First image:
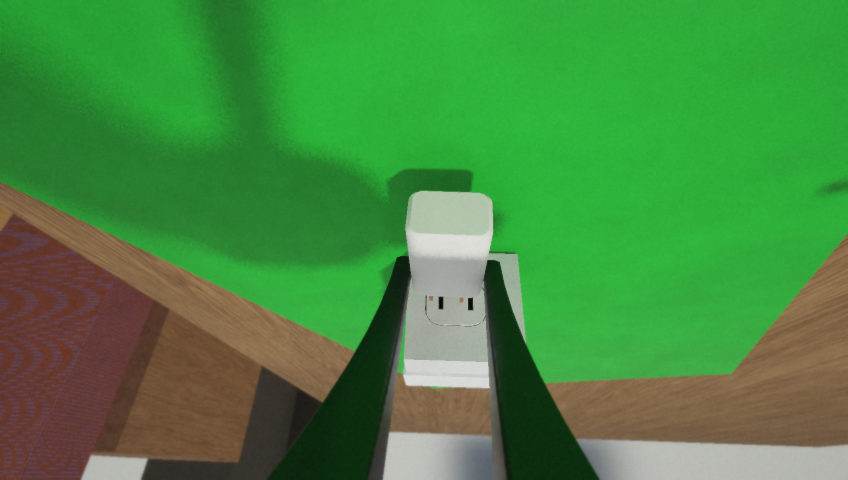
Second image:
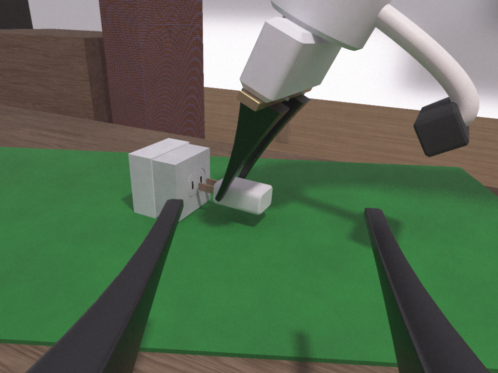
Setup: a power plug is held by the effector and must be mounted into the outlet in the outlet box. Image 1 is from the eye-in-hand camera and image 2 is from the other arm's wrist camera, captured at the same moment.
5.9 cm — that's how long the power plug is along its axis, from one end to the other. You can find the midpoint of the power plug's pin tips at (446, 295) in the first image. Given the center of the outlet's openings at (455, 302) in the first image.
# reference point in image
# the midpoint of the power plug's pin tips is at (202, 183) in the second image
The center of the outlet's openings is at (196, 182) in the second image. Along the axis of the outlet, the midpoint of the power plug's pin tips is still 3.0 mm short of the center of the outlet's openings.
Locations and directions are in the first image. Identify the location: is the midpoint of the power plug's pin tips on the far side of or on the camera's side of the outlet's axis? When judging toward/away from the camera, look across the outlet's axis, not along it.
far side
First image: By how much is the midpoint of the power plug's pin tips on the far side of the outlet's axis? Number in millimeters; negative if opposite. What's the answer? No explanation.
1.6
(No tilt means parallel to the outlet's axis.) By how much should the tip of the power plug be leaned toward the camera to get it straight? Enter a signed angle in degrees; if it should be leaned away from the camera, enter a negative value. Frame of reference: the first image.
-2°
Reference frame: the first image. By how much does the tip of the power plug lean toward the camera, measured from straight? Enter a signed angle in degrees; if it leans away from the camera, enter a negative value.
2°
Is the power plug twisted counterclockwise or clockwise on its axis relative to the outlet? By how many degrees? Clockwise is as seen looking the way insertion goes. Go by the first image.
clockwise, 2°
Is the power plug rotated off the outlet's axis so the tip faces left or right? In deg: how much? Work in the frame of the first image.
right, 1°
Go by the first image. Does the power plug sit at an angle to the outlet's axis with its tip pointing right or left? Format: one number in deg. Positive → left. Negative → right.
-1
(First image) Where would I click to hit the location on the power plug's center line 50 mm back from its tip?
(449, 229)
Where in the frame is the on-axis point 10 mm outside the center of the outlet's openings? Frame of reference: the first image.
(456, 293)
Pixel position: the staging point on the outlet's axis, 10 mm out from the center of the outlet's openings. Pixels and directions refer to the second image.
(207, 185)
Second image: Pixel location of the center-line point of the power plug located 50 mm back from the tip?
(256, 197)
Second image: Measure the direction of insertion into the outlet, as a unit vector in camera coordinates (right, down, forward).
[-0.90, -0.20, 0.40]
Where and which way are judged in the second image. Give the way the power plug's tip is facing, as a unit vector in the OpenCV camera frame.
[-0.90, -0.22, 0.37]
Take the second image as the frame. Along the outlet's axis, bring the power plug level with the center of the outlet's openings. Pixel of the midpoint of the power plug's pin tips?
(199, 183)
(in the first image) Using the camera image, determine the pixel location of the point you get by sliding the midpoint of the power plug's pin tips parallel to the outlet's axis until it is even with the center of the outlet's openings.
(446, 297)
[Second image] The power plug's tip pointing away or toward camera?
toward
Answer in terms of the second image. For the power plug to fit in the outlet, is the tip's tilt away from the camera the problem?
No
